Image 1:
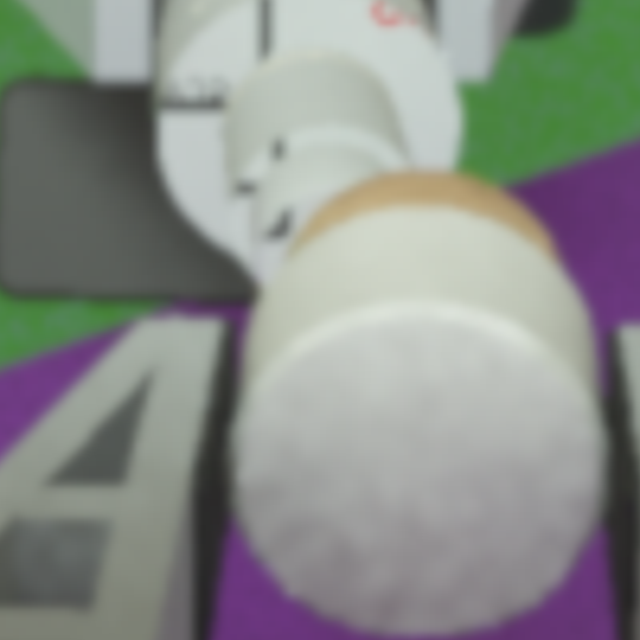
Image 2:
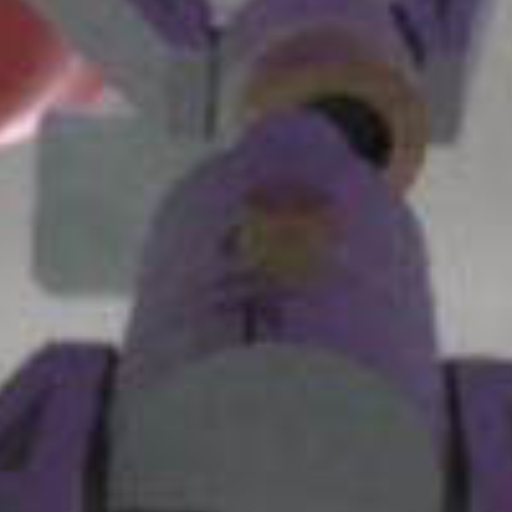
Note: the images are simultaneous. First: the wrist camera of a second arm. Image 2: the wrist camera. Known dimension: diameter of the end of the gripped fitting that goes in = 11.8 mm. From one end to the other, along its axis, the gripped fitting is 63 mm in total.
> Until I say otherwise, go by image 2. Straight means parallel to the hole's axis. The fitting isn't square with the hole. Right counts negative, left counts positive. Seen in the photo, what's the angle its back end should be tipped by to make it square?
-6°

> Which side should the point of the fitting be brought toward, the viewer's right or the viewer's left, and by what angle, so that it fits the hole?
The viewer's left, 6°

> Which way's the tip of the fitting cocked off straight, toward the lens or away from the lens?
Away

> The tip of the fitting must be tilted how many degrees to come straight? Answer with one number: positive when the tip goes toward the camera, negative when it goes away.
+3°

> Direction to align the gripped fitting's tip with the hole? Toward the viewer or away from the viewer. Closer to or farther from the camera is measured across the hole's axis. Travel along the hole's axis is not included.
away
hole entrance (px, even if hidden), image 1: [421, 299]
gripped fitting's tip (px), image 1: [336, 261]
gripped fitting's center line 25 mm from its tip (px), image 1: [311, 135]
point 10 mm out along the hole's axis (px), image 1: [422, 237]
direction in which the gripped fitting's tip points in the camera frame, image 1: [0.12, 0.31, -0.94]
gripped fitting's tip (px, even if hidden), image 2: [289, 163]
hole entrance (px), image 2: [335, 145]
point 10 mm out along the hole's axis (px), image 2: [348, 183]
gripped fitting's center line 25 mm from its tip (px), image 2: [284, 268]
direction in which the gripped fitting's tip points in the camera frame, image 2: [0.01, -0.33, 0.94]
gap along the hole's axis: 10.7 mm
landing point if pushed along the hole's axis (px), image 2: [277, 123]
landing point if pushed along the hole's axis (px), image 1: [329, 328]
